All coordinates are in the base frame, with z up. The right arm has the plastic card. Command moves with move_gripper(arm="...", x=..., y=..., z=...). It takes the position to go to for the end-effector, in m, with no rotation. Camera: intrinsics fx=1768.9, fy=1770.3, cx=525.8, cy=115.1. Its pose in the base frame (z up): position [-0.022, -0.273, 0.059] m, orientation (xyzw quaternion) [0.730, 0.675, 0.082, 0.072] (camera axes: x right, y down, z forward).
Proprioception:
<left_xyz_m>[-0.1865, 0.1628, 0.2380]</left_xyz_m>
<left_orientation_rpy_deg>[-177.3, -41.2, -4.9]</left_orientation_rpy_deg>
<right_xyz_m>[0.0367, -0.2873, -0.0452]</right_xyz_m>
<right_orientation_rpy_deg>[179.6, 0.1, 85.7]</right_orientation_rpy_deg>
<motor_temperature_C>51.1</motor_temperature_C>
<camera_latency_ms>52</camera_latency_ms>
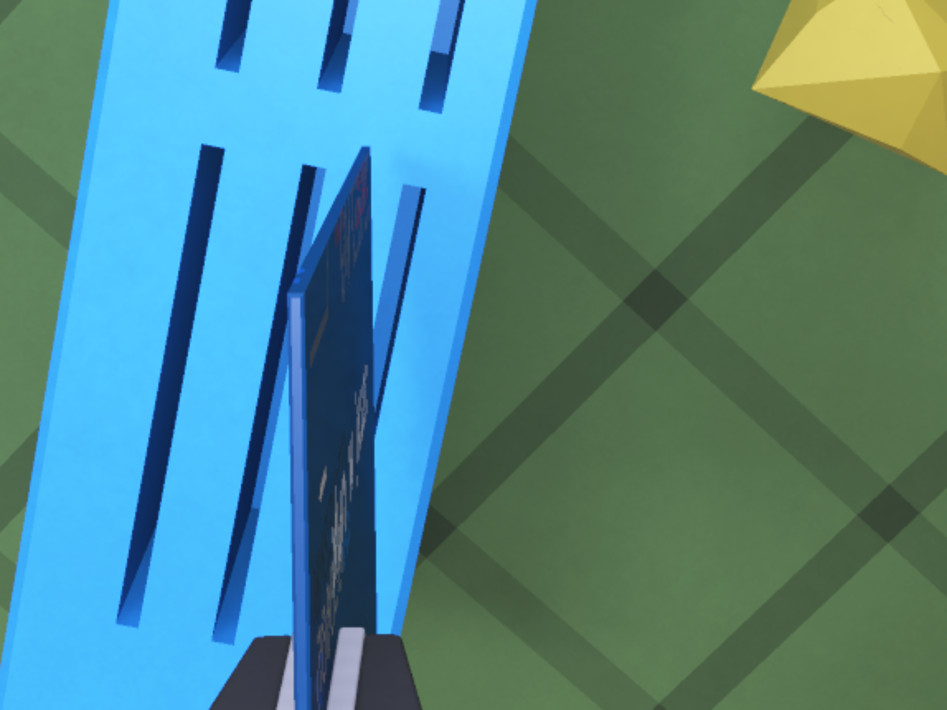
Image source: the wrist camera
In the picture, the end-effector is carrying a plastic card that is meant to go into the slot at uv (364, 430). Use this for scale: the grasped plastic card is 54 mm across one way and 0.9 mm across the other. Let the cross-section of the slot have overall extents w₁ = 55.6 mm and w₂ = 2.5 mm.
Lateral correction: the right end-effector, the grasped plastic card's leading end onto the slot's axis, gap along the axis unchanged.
move_gripper(arm="right", x=0.0427, y=-0.2890, z=-0.0452)

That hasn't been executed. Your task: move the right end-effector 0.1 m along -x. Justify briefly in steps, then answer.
Now at [0.0367, -0.2873, -0.0452]
Move by [-0.1000, 0.0000, 0.0000]
x: 0.0367 - 0.1000 = -0.0633
y: -0.2873 + 0.0000 = -0.2873
z: -0.0452 + 0.0000 = -0.0452
Answer: move_gripper(arm="right", x=-0.0633, y=-0.2873, z=-0.0452)
